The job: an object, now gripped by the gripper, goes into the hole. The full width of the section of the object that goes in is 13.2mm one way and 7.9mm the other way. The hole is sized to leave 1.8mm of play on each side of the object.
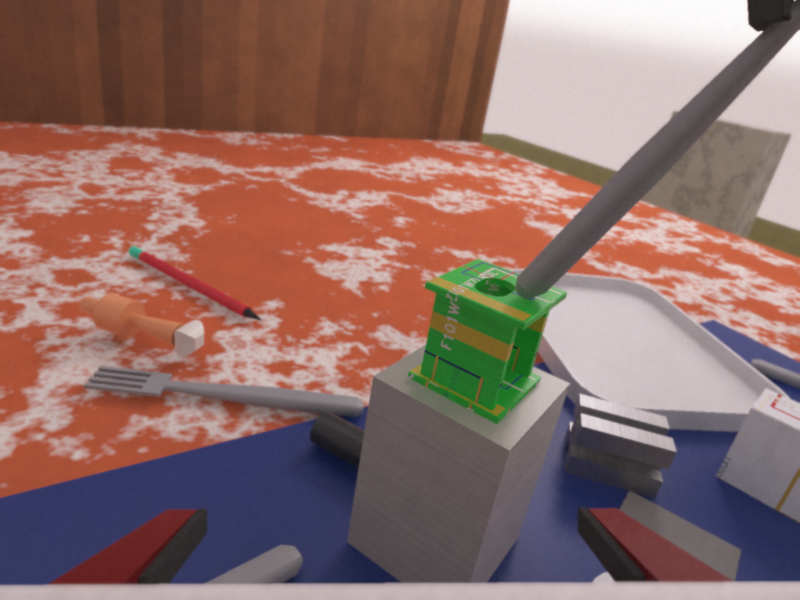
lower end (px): (523, 292)
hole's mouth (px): (495, 286)
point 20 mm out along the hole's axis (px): (509, 230)
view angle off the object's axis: 64°
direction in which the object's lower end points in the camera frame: [-0.51, 0.64, 0.57]
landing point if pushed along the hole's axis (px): (522, 296)
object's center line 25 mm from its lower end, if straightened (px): (543, 219)
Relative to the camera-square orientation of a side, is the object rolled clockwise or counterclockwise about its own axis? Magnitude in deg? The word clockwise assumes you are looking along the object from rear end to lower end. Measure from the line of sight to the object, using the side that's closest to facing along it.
24° clockwise
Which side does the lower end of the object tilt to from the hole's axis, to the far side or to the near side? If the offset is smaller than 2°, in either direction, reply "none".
far side
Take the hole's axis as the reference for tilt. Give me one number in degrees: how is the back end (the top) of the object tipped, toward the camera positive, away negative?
+8°
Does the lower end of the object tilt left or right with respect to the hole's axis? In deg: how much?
26° left
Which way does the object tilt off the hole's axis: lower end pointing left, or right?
left
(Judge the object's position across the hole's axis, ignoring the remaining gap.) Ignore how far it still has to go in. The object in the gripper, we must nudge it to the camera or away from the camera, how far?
Away from the camera, 2.6 mm.
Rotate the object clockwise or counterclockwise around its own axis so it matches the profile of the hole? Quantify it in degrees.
18° counterclockwise
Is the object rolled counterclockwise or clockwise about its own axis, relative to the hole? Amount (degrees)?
18° clockwise
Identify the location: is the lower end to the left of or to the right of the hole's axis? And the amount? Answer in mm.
9.5 mm right
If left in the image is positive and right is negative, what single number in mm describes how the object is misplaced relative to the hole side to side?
-9.5 mm
